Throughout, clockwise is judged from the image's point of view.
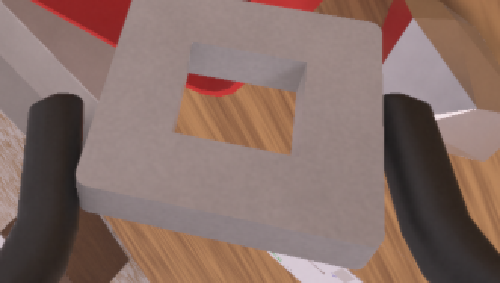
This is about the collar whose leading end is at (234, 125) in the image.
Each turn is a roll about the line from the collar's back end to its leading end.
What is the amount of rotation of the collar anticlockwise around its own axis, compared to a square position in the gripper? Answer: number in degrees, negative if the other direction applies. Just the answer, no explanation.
-13
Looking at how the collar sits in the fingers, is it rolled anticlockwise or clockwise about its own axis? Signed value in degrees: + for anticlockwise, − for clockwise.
-13
